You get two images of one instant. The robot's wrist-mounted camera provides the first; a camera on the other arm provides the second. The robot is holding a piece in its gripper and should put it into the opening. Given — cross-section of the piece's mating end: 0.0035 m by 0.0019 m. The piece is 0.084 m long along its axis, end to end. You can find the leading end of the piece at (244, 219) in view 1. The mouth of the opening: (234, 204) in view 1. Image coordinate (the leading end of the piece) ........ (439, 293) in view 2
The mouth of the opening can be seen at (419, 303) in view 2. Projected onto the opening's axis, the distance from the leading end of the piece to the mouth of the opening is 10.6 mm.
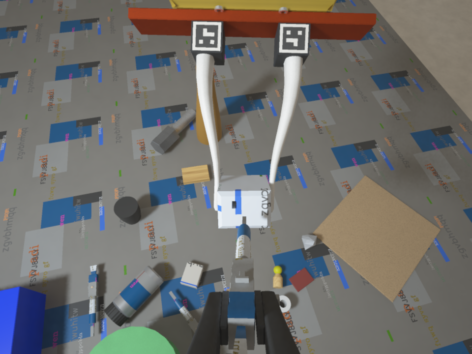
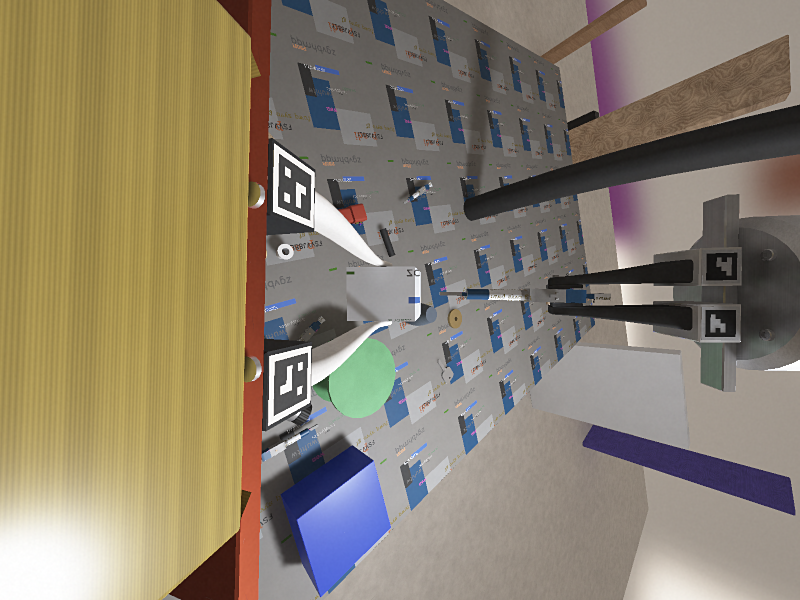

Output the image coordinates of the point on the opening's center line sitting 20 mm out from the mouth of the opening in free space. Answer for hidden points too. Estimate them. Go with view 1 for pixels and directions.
(232, 219)
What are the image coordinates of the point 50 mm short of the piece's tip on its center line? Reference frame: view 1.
(242, 281)
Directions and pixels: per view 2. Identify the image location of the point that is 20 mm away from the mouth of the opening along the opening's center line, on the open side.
(458, 303)
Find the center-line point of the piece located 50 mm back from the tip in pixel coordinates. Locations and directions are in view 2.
(536, 295)
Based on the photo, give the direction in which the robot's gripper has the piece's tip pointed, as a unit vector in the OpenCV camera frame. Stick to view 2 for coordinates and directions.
[-1.00, -0.02, 0.09]
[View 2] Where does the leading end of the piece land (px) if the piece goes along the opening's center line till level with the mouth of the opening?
(419, 293)
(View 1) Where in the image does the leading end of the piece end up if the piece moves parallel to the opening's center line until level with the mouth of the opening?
(244, 211)
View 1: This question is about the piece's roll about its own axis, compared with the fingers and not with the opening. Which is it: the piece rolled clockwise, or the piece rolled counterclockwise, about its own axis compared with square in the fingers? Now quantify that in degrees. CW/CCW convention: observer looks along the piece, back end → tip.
Hard to tell from this view: somewhere between 26° clockwise and 10° counterclockwise. A closer look or another angle would help.
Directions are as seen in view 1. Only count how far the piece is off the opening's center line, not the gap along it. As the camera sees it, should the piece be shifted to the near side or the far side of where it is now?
the near side
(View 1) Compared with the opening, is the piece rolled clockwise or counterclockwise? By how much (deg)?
Unclear from this view: somewhere between 18° clockwise and 18° counterclockwise. A closer look or another angle would help.
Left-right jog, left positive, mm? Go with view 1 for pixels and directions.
5 mm
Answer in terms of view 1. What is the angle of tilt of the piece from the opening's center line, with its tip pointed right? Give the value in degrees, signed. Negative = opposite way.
+1
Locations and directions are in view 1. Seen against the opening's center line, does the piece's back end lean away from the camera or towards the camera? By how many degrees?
Away, 1°
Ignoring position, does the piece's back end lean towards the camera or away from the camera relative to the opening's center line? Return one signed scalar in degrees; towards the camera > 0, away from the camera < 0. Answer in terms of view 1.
-1
